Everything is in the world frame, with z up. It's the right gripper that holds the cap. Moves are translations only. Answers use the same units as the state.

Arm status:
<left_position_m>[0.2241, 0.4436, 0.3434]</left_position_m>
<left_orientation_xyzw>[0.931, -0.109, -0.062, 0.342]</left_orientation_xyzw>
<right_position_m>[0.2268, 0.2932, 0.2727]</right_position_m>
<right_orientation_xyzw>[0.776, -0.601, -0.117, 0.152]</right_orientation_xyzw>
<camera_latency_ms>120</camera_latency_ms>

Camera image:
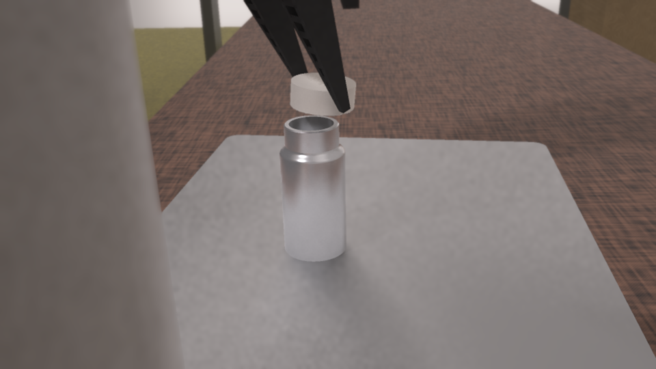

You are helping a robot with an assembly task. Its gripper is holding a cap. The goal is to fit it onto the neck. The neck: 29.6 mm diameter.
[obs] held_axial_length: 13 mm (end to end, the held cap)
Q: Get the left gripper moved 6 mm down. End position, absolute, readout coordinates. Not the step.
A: [0.2241, 0.4436, 0.3374]
